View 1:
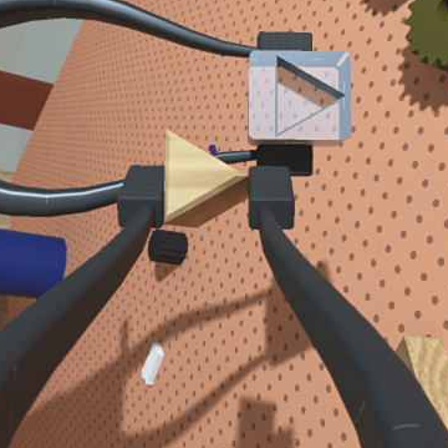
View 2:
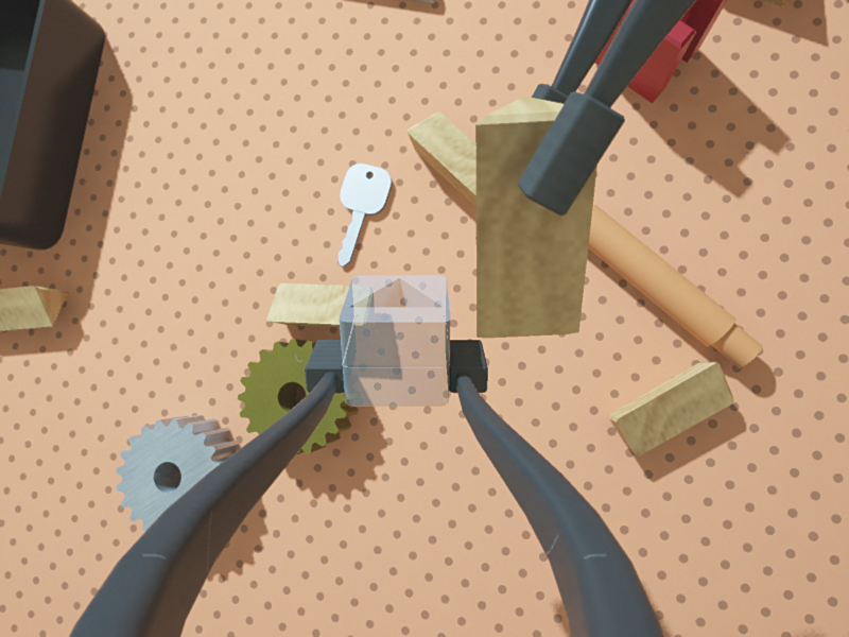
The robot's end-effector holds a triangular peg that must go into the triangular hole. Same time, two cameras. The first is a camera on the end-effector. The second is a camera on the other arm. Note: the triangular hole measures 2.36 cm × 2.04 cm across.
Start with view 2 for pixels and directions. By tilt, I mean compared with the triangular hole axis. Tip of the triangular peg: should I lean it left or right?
Left.
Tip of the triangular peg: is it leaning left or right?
Right.
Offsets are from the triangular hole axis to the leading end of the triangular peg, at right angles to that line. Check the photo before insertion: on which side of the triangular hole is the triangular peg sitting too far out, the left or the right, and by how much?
The right, 29.9 mm
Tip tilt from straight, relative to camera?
7° away from the camera.
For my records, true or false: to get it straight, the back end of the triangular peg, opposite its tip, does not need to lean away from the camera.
False
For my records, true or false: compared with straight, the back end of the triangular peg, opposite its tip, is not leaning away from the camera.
True
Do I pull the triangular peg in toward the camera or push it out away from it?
Push it out away from the camera, 21.7 mm.
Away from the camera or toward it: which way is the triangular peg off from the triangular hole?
toward
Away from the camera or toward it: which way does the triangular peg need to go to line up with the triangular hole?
away
